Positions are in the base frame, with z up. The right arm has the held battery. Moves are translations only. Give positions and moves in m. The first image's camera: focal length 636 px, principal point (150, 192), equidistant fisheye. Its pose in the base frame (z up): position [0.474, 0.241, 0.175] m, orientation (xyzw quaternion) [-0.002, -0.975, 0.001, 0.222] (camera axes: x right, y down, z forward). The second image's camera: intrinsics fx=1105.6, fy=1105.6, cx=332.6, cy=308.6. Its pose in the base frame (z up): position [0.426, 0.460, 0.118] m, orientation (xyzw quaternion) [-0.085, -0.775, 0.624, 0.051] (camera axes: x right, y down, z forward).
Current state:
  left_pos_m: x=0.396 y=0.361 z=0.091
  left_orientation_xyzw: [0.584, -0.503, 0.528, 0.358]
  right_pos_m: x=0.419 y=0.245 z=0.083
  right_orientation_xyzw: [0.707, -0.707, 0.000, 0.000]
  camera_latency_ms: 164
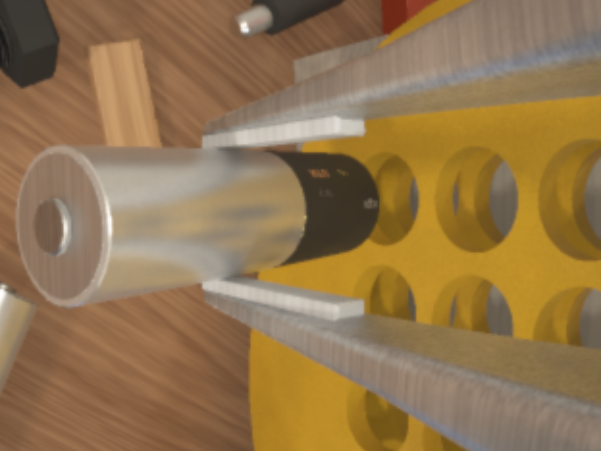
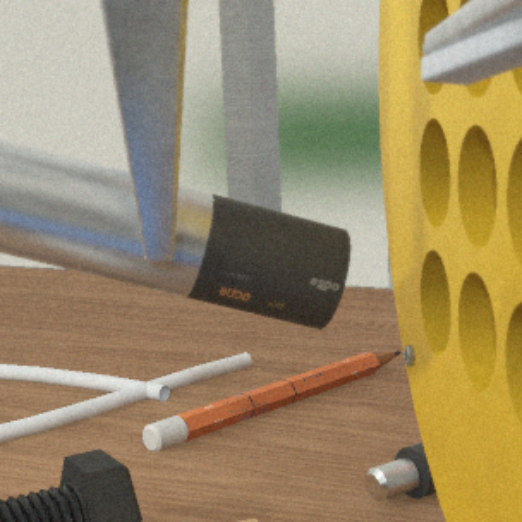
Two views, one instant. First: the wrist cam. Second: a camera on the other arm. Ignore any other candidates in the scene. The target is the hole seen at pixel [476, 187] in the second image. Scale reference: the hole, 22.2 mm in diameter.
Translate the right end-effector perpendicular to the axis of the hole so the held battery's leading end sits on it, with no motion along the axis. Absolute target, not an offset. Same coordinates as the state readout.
x=0.419 y=0.271 z=0.103
